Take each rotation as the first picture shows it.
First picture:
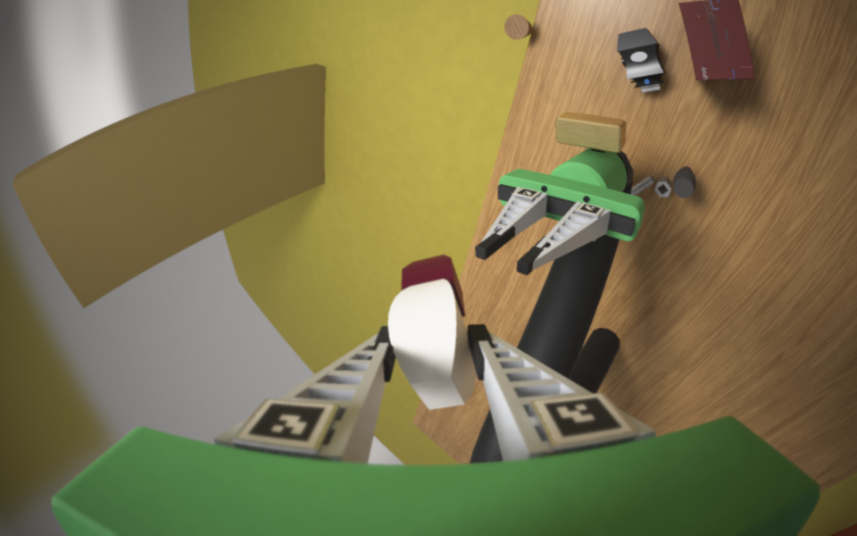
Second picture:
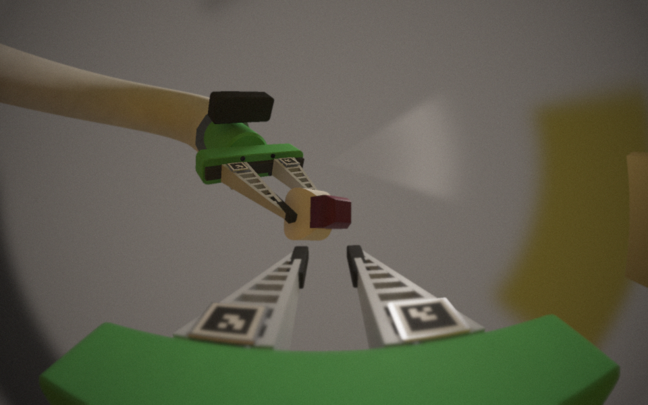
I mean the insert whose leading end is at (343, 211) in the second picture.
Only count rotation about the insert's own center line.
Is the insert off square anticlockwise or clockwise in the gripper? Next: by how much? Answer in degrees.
Anticlockwise, 15.1°
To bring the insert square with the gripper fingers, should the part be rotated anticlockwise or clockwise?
Clockwise
